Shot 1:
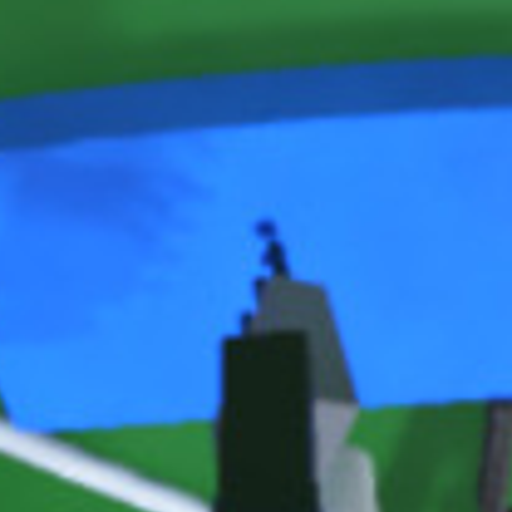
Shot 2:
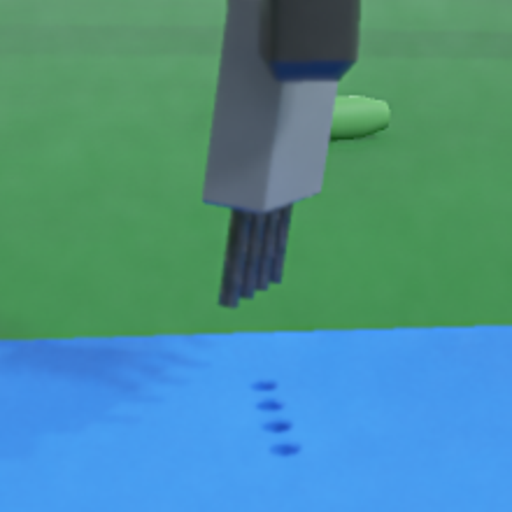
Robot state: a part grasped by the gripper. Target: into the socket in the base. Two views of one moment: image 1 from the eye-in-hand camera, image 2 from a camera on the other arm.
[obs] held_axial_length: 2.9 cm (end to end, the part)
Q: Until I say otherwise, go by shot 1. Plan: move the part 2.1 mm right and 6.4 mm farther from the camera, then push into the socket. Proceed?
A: Not yet. Tilt the part's rear end 7° left and 7° farther from the camera, pivoting on its tip. Roll it 25° counterclockwise, as seen from its rear end. Then make that move, and guide it straight in.
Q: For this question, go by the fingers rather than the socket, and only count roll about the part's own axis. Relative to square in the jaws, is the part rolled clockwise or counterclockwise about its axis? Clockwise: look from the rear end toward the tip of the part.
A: clockwise
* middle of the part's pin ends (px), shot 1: (253, 300)
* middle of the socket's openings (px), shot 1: (271, 276)
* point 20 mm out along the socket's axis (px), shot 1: (273, 399)
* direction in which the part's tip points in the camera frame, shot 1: [-0.17, -0.70, 0.70]
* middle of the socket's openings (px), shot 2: (272, 414)
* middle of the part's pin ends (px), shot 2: (251, 292)
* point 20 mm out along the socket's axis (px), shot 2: (277, 221)
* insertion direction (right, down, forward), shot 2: [-0.01, 0.92, 0.38]
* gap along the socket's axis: 10.7 mm
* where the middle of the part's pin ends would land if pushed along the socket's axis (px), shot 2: (249, 389)
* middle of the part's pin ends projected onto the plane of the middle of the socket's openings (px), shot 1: (253, 237)
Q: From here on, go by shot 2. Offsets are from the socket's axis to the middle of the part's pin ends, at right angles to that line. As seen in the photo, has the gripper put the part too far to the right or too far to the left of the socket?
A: It has put it too far to the left.
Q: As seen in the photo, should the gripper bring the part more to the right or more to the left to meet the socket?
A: It should bring it more to the right.
